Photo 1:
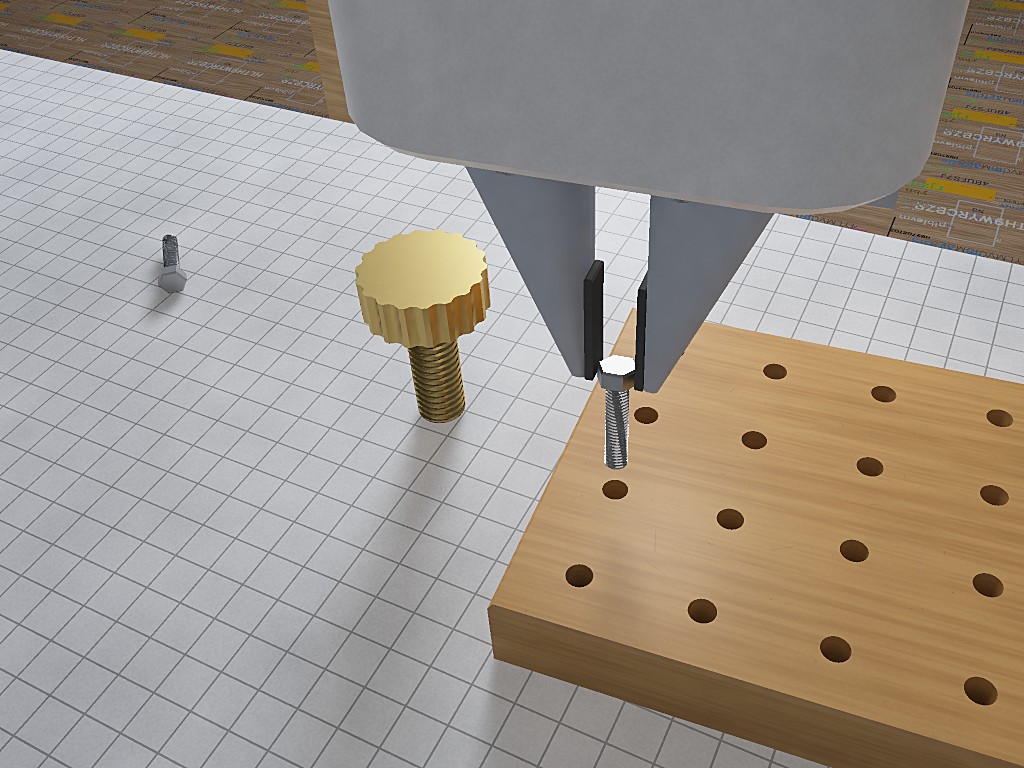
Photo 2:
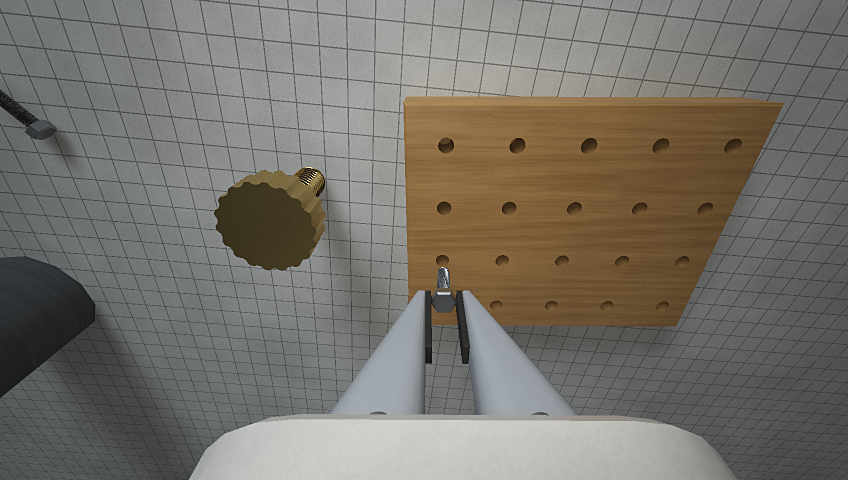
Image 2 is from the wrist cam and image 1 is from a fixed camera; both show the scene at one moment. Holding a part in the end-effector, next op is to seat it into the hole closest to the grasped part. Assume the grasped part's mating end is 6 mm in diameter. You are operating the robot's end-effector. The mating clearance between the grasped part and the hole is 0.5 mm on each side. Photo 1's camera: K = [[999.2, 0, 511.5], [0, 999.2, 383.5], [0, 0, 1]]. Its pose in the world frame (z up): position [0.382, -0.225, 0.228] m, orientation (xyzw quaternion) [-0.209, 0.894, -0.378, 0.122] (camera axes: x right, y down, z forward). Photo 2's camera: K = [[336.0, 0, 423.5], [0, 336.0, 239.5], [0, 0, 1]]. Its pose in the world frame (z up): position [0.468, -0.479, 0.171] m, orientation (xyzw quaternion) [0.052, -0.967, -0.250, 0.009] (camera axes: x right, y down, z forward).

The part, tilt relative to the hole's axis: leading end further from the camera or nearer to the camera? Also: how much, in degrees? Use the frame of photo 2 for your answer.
10° further
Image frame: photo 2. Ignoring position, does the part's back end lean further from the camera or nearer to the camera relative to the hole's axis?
nearer
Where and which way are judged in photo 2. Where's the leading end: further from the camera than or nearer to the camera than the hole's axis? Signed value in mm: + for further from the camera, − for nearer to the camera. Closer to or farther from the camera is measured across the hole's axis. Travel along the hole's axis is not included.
0
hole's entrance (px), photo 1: (615, 489)
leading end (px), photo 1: (615, 463)
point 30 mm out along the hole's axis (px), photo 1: (616, 409)
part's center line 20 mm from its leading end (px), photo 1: (617, 399)
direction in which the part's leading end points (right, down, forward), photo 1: [0.04, 0.84, 0.55]
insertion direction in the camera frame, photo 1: [0.06, 0.73, 0.68]
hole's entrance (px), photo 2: (442, 260)
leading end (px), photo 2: (443, 272)
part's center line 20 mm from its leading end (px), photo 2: (443, 291)
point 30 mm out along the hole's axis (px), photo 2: (445, 297)
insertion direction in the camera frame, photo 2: [0.01, -0.48, 0.88]
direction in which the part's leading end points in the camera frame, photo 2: [0.05, -0.33, 0.94]
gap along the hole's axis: 11 mm
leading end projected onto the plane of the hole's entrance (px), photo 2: (442, 260)
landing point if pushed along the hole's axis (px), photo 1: (615, 490)
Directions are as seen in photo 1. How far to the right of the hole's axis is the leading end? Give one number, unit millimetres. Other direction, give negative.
0
